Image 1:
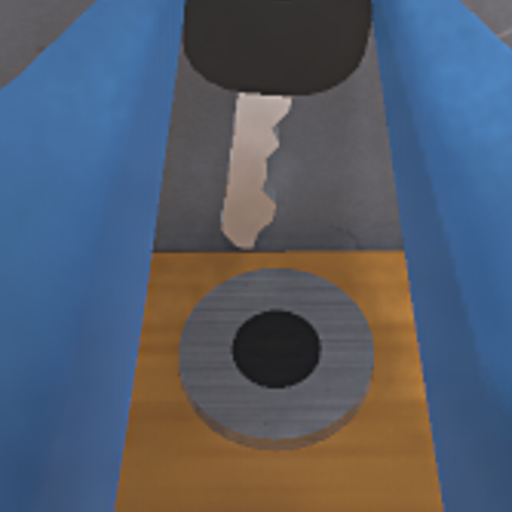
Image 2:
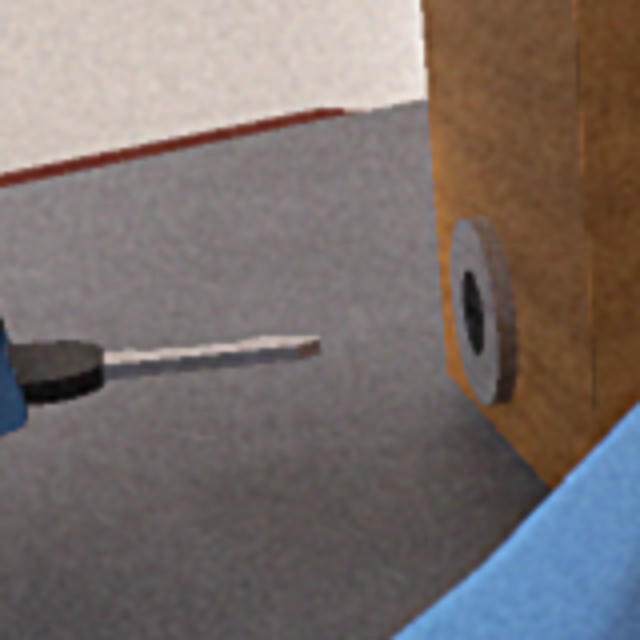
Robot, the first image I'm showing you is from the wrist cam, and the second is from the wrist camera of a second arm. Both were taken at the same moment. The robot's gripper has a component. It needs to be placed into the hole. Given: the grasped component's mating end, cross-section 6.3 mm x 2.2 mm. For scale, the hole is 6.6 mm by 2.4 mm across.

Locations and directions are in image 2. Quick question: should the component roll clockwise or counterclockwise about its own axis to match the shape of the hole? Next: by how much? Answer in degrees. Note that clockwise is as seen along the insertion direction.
0°

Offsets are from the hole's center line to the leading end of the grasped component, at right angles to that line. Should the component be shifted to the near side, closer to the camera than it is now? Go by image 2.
No

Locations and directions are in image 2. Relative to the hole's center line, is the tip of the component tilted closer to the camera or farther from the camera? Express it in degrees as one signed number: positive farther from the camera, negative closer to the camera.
-6
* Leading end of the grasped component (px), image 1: [245, 240]
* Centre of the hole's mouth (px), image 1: [276, 348]
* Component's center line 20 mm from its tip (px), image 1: [260, 132]
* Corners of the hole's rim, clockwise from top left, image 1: [252, 341], [300, 340], [300, 356], [252, 356]
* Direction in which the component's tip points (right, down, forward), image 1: [-0.12, 0.78, 0.62]
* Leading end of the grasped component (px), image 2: [320, 344]
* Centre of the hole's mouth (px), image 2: [473, 312]
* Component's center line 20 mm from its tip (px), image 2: [166, 360]
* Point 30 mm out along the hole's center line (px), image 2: [256, 338]
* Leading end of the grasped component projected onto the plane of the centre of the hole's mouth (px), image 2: [480, 325]
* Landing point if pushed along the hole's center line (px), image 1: [247, 343]
